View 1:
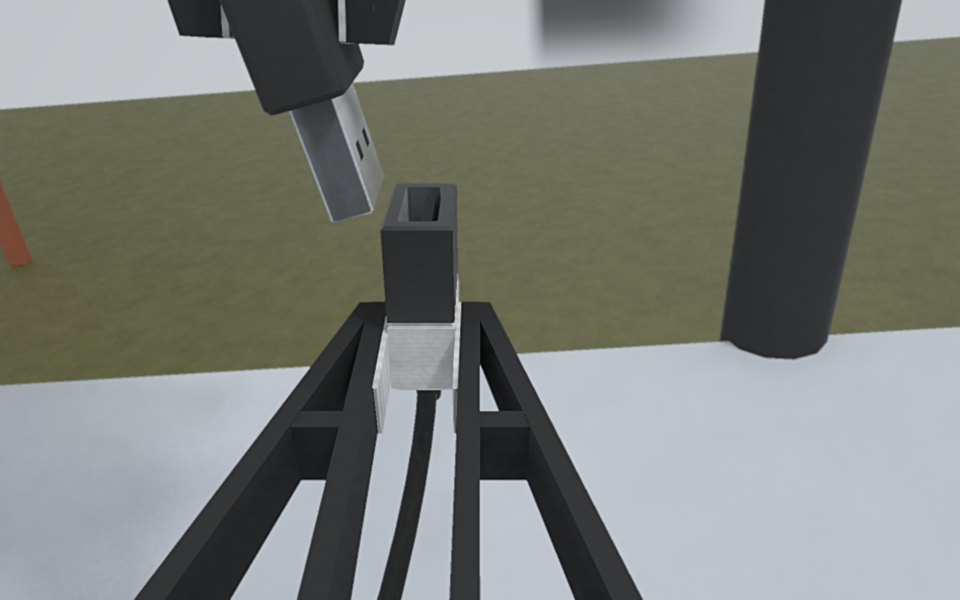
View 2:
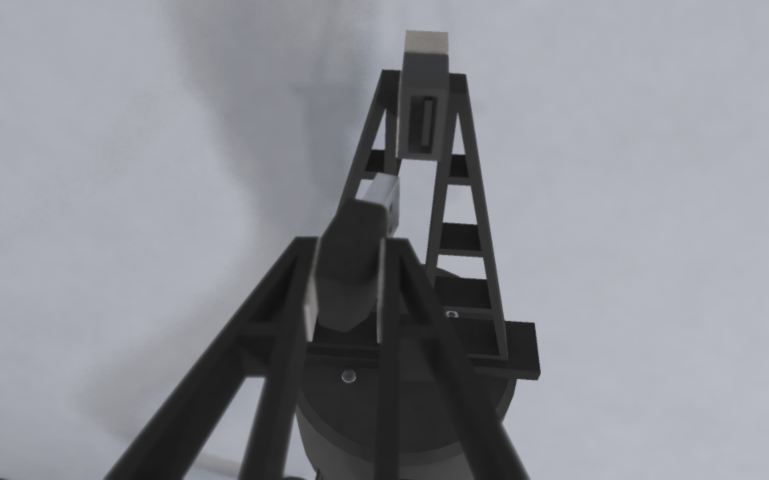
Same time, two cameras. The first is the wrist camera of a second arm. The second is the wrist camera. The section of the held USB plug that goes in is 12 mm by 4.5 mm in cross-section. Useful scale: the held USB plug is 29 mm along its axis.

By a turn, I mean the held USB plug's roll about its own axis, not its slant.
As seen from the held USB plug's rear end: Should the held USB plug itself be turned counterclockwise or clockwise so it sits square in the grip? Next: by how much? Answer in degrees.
0°

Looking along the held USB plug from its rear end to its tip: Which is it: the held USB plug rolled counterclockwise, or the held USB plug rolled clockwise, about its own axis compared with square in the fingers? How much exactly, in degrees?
0°
